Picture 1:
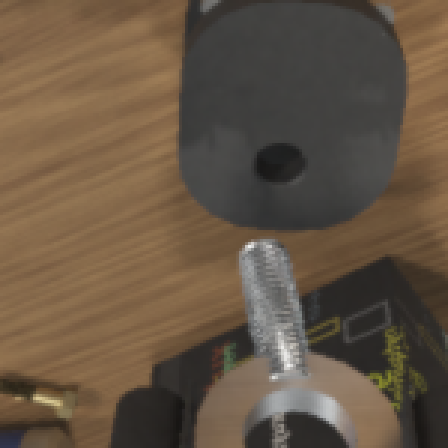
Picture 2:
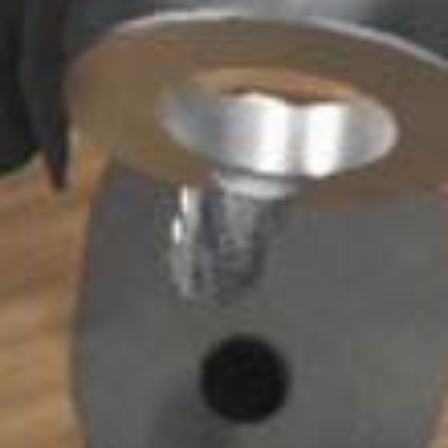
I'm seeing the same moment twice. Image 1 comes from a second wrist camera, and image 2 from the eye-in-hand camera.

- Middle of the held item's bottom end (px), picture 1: [263, 255]
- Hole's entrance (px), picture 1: [280, 165]
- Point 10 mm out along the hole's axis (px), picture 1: [282, 200]
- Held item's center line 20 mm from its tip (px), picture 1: [281, 356]
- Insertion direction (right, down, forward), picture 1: [-0.05, -0.52, 0.85]
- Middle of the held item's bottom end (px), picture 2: [214, 263]
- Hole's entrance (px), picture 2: [245, 379]
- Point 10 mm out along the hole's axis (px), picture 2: [248, 347]
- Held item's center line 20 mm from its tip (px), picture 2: [246, 178]
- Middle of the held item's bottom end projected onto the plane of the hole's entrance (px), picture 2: [211, 359]
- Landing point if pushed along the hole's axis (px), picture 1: [260, 157]
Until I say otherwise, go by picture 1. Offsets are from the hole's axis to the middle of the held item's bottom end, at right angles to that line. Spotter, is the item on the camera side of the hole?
Yes
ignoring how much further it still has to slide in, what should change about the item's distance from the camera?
make it farther
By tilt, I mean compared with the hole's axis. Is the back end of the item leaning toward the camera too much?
No
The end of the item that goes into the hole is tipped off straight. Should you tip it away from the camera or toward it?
away
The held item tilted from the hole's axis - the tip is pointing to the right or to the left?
Left
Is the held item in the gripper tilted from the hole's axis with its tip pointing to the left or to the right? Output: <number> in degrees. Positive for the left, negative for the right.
6
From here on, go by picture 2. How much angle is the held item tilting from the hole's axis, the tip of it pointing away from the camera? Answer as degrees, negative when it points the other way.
4
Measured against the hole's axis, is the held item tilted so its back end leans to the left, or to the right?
Right
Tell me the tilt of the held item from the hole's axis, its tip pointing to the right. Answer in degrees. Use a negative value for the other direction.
-6
